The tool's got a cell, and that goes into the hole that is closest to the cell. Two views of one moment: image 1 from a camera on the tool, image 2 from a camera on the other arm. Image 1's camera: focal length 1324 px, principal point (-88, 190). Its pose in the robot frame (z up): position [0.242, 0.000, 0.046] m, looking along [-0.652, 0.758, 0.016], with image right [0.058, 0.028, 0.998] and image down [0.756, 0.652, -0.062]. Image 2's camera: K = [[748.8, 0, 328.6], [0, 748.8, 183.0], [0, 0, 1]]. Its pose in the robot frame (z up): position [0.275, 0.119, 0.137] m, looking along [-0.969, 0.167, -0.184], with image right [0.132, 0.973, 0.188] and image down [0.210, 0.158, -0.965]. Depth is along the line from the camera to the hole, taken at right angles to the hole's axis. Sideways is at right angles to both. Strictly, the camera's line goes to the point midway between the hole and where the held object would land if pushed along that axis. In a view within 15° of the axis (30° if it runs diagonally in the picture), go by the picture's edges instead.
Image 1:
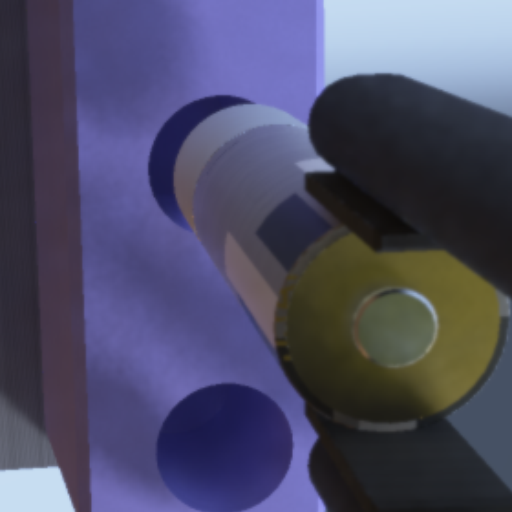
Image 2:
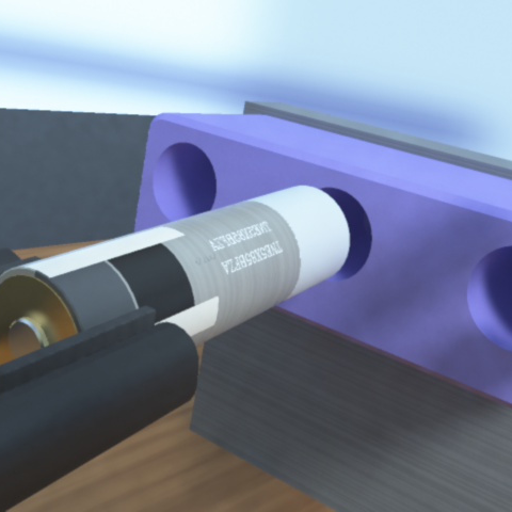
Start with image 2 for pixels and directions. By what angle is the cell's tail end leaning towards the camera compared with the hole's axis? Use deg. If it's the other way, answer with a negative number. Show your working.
If it were straight, the cell would be seen about 33° from end-on
It's seen about 35° from end-on
Its tail end leans 35 - 33 = 2° away from the camera, so its tip points towards the camera
Answer: -2

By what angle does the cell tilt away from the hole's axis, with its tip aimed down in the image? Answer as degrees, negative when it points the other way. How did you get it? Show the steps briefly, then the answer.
Tip at (307, 233)
50 mm back along its center line: (139, 300)
If it were straight, that would be at (137, 271)
The difference has a component of 28.5 px down in the image
At about 6.35 px/mm, that's 28.5 / 6.35 = 4.5 mm
Its tail end leans asin(4.5 / 50) = 5° that way, so its tip points up in the image
Answer: -5

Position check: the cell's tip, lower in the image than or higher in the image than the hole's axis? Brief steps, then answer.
Tip at (307, 233), hole at (330, 234)
Gap along the axis ≈ 10.0 mm
Pushed straight in, it lands at (331, 228)
Its miss has a component of 5.8 px up in the image
Scale that way ≈ 4.43 px/mm
Offset = 5.8 / 4.43 = 1.3 mm
Answer: higher

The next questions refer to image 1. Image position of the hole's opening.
(219, 166)

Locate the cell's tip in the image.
(247, 177)

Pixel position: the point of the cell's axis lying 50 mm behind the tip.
(336, 267)

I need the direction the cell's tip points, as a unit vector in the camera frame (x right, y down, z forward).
[0.06, -0.20, 0.98]

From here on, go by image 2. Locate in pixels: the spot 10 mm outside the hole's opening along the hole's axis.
(306, 240)

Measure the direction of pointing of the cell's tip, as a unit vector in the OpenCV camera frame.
[0.51, -0.15, 0.85]

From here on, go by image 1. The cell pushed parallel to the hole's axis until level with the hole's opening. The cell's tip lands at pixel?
(229, 166)

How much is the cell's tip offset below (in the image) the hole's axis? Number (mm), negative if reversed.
-0.8

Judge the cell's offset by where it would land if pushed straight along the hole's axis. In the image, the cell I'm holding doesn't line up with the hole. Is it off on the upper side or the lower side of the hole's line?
upper

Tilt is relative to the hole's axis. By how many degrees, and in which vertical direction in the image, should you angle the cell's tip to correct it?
4° down
